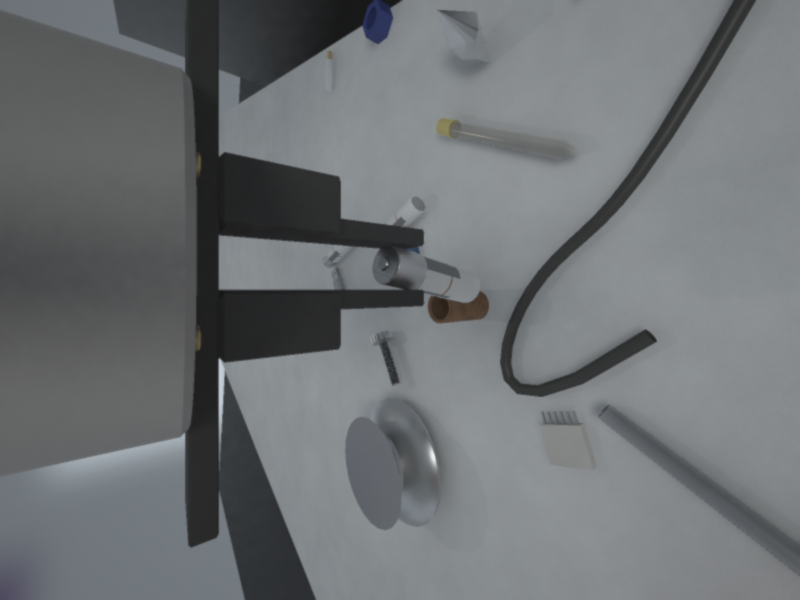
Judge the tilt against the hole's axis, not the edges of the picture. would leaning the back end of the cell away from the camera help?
yes
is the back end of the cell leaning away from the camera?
no
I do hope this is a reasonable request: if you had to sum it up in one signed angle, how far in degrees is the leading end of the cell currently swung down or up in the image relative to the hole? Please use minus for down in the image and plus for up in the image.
-9°
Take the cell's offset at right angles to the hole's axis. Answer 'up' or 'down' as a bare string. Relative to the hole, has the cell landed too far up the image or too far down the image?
up
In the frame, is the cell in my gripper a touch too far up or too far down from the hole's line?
up
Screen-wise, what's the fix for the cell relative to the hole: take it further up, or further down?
Take it further down on the screen.
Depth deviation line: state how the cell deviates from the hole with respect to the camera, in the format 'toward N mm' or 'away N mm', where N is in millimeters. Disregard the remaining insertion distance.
toward 40.7 mm
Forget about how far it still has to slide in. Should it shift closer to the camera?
No
